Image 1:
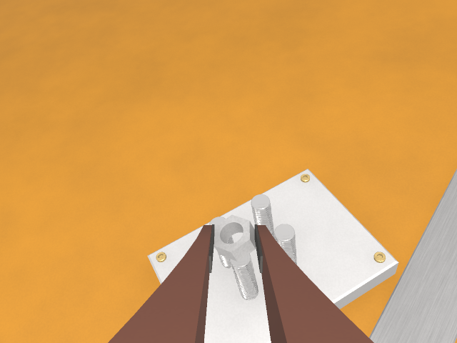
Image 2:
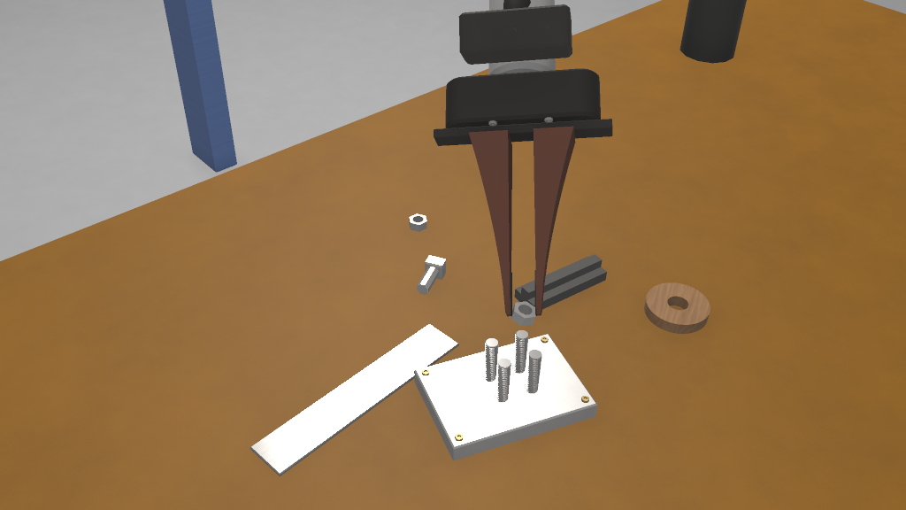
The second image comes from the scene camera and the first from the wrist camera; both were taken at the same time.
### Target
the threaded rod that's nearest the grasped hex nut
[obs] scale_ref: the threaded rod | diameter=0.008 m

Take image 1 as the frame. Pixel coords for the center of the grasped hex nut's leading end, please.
[238, 243]
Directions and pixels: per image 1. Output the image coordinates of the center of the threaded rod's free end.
[240, 257]
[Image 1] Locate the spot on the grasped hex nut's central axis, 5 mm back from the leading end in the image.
[233, 235]
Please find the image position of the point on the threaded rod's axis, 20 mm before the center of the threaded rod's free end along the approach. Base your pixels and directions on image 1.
[232, 227]
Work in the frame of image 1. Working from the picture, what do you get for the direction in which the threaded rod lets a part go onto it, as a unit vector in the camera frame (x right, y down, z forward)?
[0.15, 0.65, 0.75]
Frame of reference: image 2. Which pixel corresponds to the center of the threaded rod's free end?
[522, 334]
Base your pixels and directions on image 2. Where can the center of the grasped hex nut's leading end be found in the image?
[522, 317]
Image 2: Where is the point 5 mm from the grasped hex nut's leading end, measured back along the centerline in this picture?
[524, 311]
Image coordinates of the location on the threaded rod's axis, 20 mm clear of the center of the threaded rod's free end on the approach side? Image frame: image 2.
[524, 309]
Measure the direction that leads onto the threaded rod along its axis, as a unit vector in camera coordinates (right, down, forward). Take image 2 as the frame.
[-0.02, 0.78, 0.62]
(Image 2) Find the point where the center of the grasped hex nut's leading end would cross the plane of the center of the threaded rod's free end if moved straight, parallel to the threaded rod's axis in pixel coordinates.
[520, 332]
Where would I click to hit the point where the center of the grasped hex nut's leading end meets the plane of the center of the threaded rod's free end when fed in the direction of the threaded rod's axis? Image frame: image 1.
[242, 259]
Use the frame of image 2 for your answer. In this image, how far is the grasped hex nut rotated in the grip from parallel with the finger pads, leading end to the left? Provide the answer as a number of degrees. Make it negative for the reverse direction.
20
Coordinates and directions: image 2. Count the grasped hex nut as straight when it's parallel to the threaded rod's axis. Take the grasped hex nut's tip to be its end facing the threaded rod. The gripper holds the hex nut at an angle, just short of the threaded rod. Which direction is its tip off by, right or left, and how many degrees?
Left, 11 degrees
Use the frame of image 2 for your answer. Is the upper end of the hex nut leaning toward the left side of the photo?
No
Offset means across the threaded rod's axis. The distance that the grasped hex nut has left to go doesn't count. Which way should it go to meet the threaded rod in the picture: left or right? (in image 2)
Right
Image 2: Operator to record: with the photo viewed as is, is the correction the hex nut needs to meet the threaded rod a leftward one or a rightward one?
Rightward
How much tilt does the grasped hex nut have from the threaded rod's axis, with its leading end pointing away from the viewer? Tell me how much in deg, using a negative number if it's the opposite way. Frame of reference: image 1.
-3
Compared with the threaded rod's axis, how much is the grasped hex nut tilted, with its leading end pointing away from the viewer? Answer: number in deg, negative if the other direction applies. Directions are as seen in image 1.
-3
